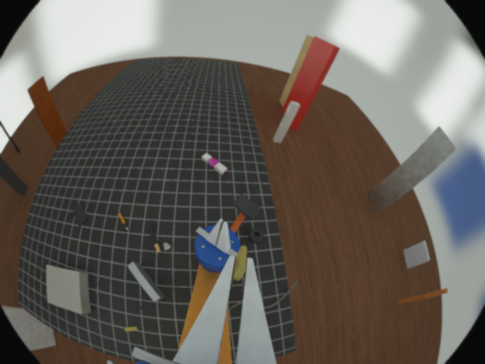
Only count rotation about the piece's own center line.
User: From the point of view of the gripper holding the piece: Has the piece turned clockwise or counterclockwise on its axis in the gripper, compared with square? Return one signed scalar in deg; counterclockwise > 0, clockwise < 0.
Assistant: -18

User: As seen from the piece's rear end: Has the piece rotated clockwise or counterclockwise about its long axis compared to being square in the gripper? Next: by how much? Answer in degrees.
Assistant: clockwise, 18°

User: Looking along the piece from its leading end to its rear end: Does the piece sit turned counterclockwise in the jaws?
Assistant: yes

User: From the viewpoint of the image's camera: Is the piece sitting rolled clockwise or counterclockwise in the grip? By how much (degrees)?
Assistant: clockwise, 18°
